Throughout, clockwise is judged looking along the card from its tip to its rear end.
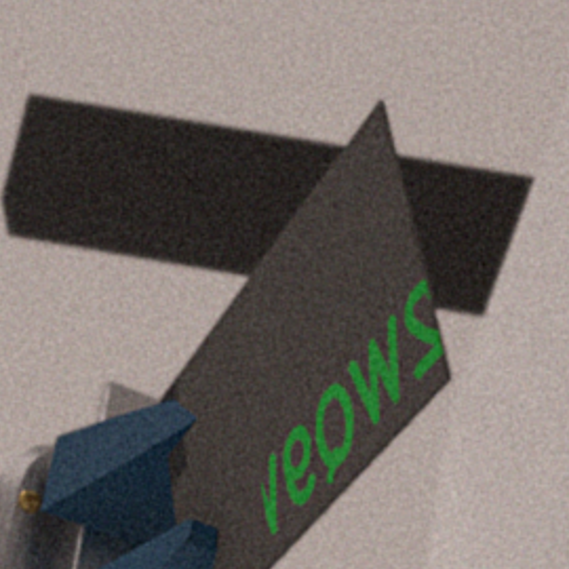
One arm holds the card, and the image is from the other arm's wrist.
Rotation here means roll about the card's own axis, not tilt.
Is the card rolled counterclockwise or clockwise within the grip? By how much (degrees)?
15 degrees counterclockwise

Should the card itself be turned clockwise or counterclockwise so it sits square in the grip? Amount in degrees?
15 degrees clockwise
